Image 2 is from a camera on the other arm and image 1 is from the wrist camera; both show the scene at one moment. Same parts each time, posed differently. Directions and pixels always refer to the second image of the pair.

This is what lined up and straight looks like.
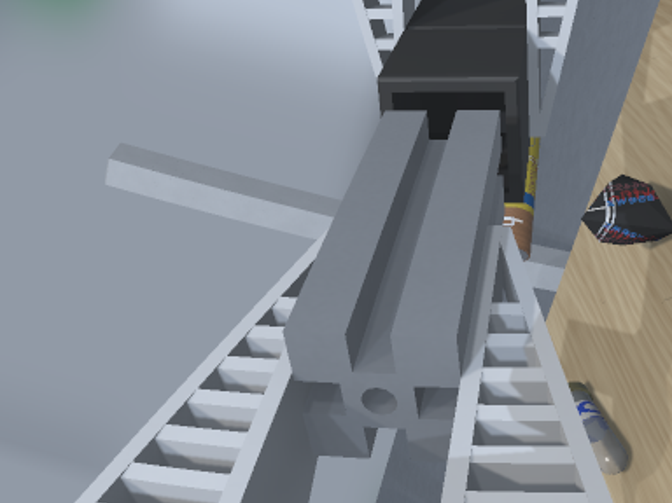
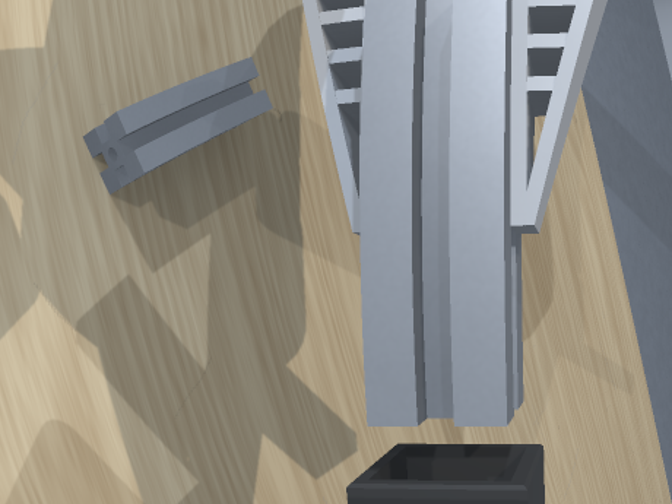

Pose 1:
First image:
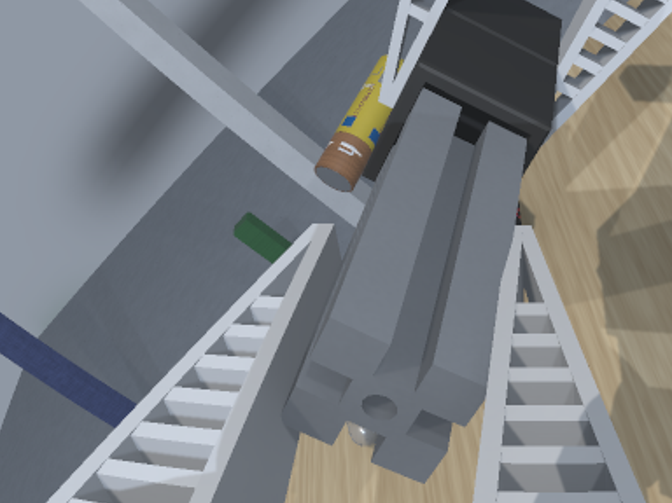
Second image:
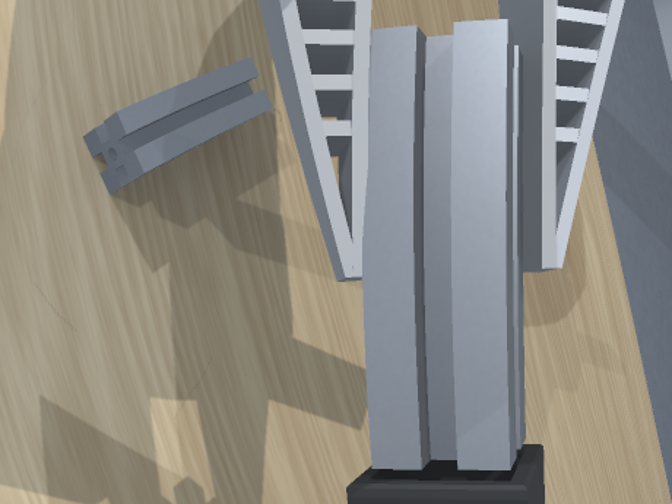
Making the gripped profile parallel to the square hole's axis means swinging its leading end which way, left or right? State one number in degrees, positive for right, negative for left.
0
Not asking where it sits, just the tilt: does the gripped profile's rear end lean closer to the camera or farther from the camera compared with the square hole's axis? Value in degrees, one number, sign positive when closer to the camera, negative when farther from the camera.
0
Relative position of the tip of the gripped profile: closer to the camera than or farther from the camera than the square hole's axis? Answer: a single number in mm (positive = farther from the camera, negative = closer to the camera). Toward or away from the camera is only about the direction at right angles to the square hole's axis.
0.1

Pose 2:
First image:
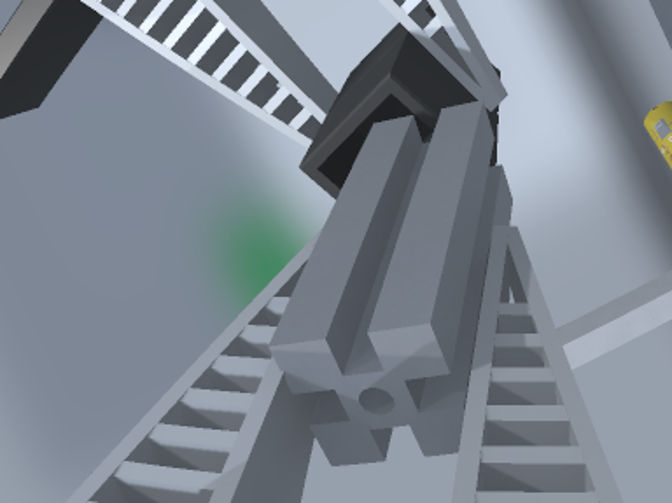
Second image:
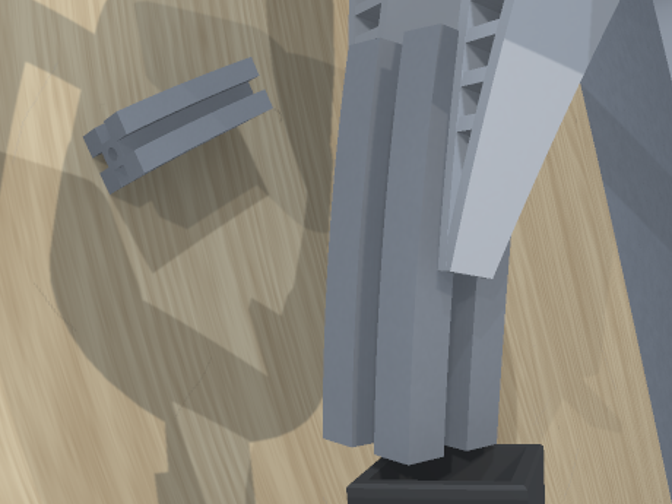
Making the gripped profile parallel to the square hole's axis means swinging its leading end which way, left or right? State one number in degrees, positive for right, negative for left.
5
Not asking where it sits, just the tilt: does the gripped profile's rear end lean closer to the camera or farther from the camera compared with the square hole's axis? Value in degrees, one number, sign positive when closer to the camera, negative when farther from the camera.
1
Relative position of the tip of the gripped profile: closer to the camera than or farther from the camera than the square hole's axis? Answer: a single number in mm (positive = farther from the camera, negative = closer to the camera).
4.9

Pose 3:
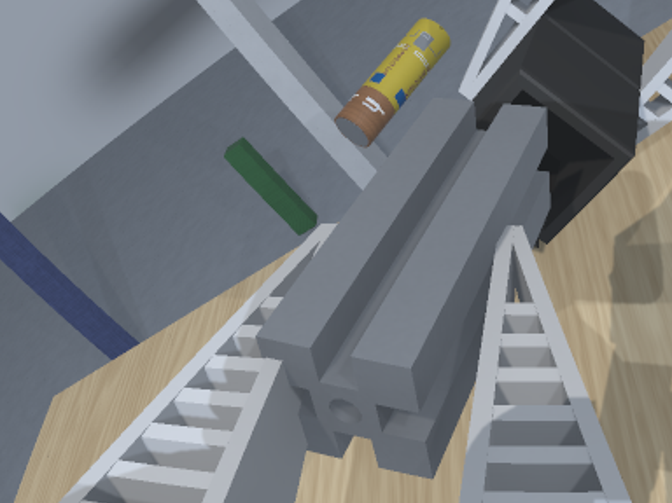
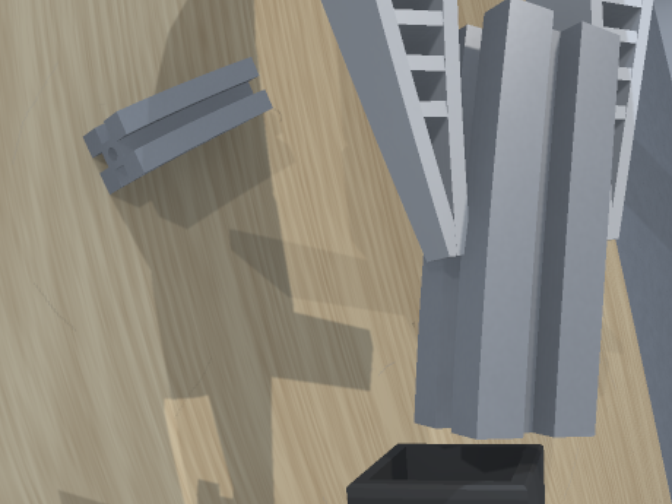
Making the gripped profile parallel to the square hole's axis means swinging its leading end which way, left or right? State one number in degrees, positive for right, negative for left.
5
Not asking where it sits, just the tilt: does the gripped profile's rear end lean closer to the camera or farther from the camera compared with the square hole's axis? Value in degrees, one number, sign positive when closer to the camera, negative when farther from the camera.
-5

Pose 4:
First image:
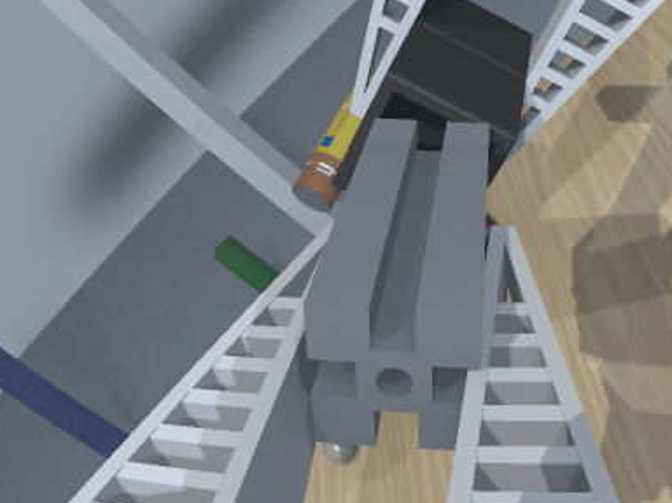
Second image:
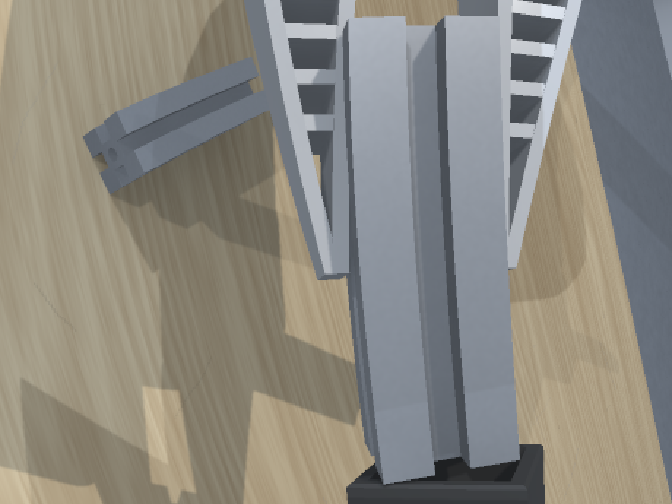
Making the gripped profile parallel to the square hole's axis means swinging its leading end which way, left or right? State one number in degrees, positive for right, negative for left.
-3
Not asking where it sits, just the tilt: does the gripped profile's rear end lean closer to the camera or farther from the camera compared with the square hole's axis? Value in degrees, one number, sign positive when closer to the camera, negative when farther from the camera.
6

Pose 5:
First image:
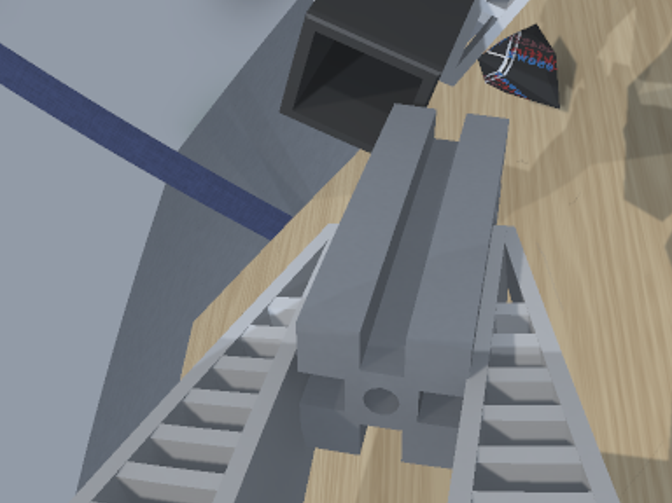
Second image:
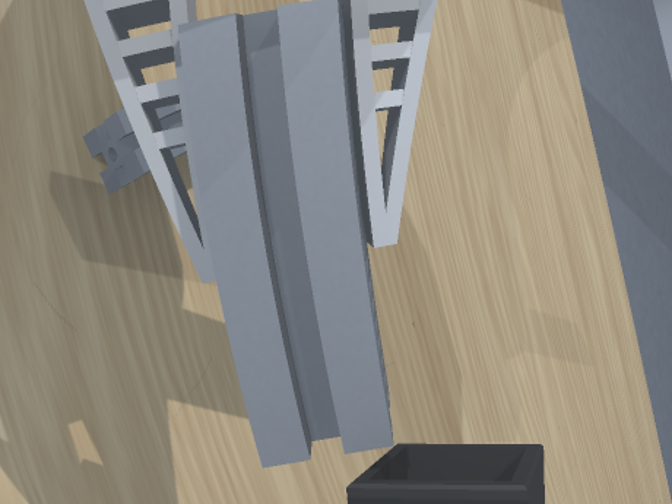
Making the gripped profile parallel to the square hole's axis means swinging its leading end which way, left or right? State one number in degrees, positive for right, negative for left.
-6
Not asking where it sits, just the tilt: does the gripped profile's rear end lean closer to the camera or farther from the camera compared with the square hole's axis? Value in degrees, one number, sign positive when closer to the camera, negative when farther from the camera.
17
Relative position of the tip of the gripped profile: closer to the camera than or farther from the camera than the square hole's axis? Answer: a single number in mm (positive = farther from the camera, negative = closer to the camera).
4.7
